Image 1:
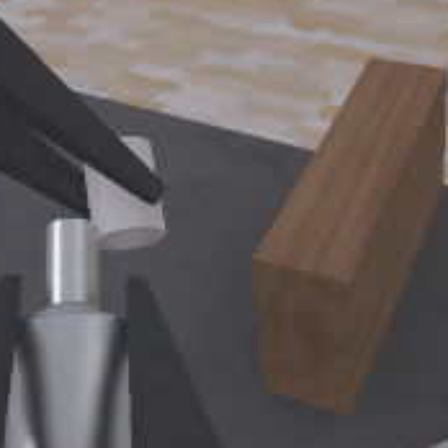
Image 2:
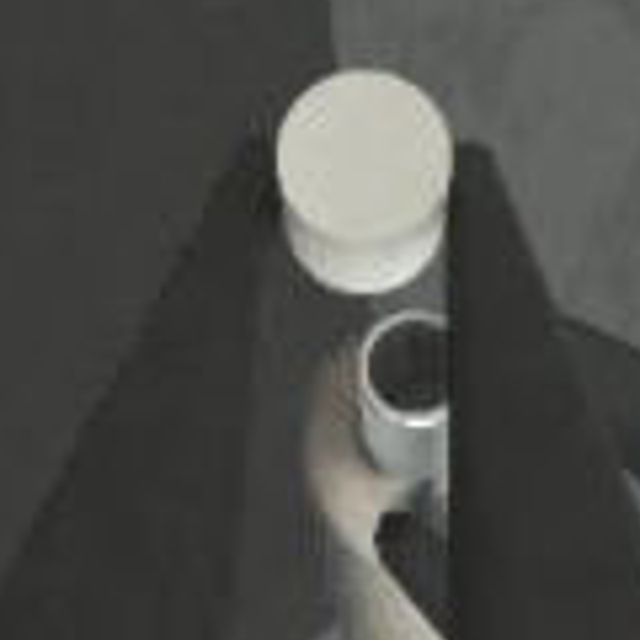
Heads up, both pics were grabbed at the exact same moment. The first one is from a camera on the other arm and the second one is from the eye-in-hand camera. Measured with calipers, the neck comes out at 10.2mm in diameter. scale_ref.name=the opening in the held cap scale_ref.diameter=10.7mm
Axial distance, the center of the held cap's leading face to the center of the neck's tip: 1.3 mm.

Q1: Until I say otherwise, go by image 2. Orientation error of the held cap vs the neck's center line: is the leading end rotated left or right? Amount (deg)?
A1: 2° left

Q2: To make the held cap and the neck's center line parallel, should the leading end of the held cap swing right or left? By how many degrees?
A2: 2° right

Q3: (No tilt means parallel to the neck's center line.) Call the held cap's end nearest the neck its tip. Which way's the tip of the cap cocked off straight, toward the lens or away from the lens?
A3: Away

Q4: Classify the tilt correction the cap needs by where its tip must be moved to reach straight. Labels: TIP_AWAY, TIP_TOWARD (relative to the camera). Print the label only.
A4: TIP_TOWARD

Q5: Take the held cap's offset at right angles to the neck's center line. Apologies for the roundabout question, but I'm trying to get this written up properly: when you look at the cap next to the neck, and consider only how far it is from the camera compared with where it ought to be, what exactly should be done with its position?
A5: Move it closer to the camera

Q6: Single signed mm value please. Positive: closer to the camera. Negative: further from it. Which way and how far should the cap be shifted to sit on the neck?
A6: 13.9
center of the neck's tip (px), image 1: (72, 228)
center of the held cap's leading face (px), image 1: (130, 239)
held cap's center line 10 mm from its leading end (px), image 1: (122, 192)
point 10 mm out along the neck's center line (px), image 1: (72, 181)
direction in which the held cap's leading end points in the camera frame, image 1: [0.13, 0.88, -0.45]
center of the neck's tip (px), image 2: (414, 366)
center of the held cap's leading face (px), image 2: (364, 213)
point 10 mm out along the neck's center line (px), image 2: (410, 325)
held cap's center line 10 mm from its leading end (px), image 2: (364, 184)
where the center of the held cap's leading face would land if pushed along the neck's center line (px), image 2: (365, 218)
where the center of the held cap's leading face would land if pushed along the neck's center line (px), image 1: (130, 245)
